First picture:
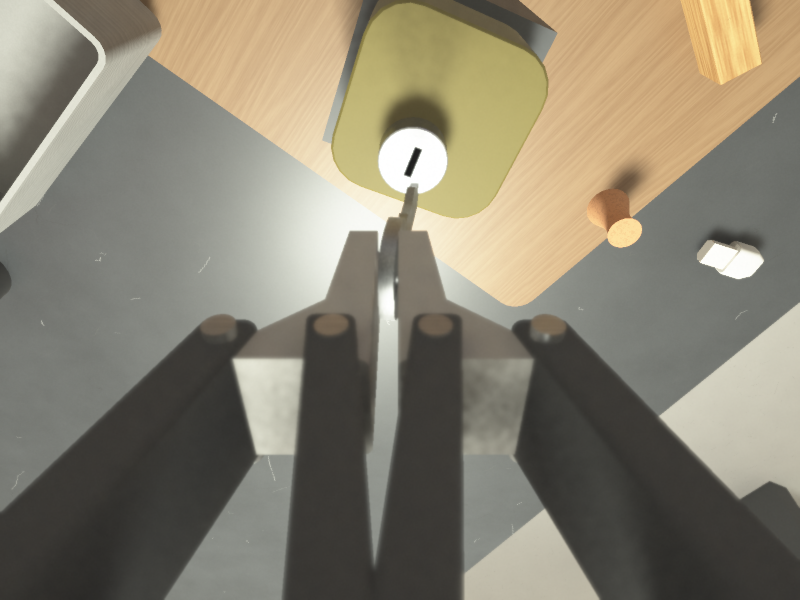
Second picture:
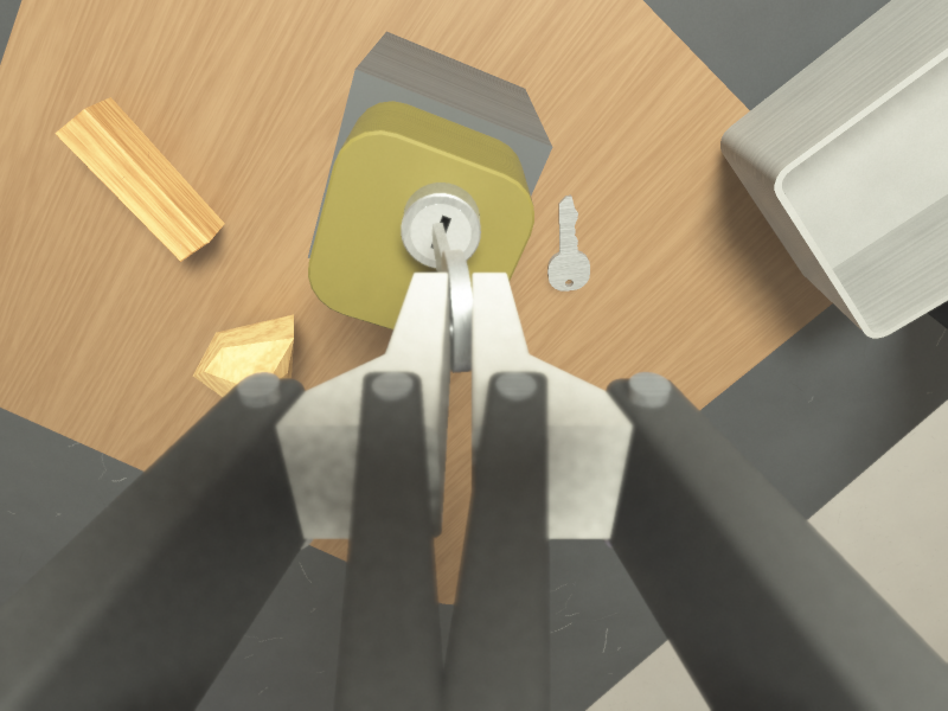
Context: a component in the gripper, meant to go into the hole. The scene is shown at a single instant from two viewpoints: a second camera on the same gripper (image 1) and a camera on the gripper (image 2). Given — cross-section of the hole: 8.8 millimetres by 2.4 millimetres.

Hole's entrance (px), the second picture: (440, 233)

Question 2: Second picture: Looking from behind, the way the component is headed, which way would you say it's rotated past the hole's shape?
Counterclockwise.

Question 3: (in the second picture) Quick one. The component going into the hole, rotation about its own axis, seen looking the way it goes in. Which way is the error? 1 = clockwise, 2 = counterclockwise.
2

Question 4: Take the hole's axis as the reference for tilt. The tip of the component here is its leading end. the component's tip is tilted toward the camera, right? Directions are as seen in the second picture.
no

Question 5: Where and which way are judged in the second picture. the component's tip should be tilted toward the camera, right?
yes
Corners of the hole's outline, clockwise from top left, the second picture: (442, 215), (451, 218), (439, 250), (430, 247)
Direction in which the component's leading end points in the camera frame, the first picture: [0.14, -0.63, 0.77]
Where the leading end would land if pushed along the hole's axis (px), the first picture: (414, 172)
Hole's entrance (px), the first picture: (412, 162)
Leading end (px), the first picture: (414, 187)

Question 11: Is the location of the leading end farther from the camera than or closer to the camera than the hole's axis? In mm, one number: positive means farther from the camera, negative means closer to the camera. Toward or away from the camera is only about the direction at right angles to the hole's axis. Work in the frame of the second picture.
-3

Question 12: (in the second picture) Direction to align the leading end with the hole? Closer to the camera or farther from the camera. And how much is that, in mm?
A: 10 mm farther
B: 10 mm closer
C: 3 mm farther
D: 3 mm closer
C
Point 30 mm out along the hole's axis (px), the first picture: (412, 214)
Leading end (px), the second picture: (436, 236)
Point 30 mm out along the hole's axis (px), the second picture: (437, 292)
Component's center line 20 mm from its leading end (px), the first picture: (404, 227)
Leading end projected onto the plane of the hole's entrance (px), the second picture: (438, 221)
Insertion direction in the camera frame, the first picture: [0.02, -0.60, 0.80]

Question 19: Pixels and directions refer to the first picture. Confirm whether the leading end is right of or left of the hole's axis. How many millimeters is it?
1 mm right

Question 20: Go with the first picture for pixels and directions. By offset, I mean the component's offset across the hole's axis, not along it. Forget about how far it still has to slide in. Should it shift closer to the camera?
Yes

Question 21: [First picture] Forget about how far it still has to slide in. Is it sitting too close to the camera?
No

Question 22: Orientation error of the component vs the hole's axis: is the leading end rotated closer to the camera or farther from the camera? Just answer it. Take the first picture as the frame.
Closer

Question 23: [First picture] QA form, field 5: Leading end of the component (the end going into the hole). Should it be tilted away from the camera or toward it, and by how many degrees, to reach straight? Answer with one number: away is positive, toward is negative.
2°
